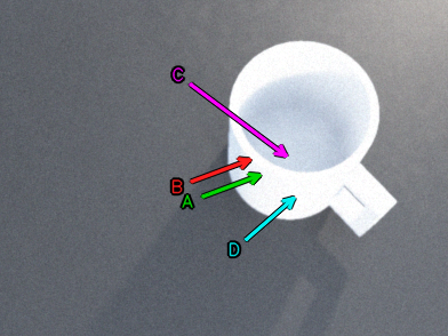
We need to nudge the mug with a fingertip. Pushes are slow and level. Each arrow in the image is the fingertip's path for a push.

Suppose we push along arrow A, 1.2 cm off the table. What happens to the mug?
It slides along with almost no turn.
